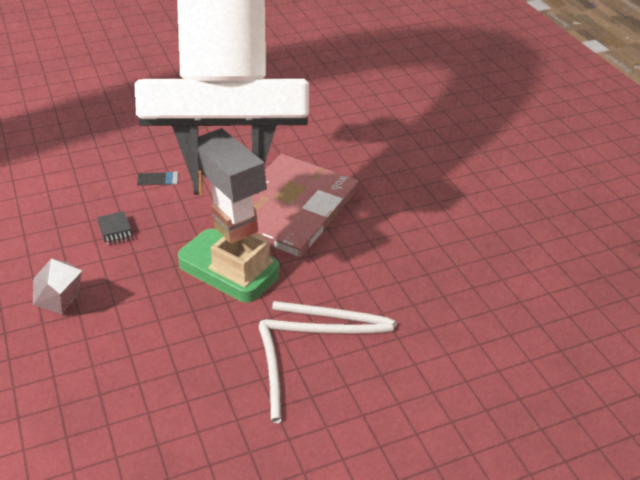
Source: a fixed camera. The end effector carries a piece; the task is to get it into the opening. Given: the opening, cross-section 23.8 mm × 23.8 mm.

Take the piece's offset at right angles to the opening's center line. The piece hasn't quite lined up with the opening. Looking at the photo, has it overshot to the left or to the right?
It has overshot to the left.
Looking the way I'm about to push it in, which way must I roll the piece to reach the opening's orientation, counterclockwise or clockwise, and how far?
Counterclockwise, 21.4°.
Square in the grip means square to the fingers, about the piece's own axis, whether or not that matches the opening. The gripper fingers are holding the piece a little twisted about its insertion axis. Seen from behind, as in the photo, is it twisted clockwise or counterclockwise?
Counterclockwise
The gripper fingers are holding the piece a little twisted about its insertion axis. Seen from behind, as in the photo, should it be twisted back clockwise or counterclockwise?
Clockwise
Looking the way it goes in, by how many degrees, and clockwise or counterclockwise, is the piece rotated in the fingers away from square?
It's rotated 30.9° counterclockwise away from square.
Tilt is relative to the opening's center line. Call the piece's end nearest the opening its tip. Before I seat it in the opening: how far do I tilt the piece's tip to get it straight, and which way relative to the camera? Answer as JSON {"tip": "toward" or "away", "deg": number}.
{"tip": "away", "deg": 3.5}
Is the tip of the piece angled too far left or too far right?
Too far right
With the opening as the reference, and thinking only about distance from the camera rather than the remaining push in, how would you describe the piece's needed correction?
Closer to the camera
